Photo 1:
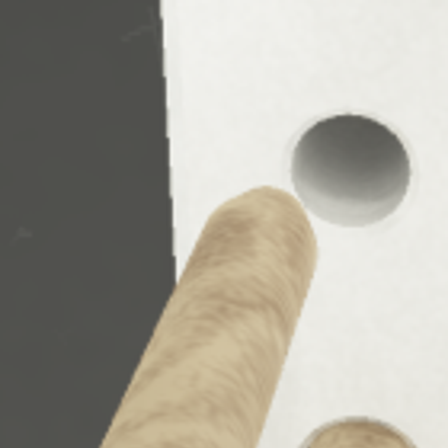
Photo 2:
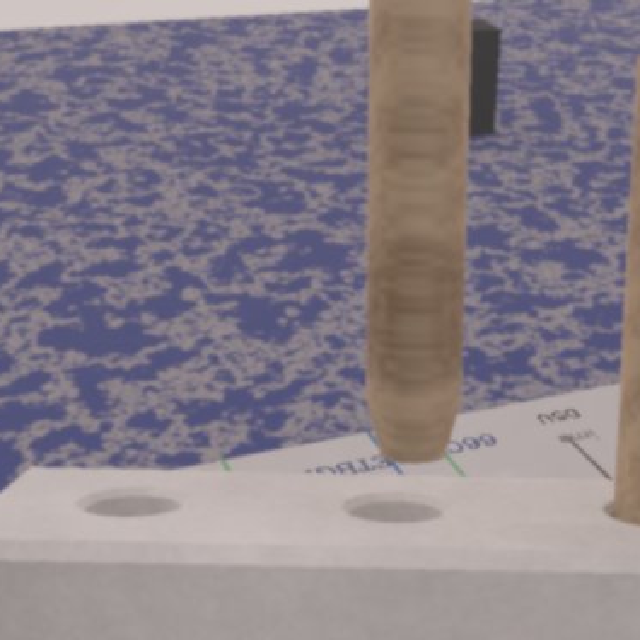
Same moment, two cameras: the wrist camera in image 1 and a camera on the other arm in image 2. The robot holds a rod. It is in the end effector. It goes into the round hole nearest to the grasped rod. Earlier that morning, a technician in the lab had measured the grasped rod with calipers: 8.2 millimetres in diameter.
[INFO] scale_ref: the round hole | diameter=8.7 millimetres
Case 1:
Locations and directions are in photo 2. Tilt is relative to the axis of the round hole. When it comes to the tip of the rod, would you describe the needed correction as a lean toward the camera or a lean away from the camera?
Toward
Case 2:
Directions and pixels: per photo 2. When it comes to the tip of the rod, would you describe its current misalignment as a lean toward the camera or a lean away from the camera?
Away
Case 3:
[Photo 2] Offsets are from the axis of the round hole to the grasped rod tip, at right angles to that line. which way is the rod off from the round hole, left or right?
right
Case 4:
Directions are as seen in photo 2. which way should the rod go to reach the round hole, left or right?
left
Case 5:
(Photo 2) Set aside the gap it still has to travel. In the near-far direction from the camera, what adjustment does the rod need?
Move it farther from the camera.
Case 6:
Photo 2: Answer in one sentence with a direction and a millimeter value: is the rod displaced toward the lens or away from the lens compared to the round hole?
It is displaced 5 mm toward the lens.
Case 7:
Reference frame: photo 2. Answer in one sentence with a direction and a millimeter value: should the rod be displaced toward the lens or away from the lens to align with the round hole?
It should be displaced 5 mm away from the lens.
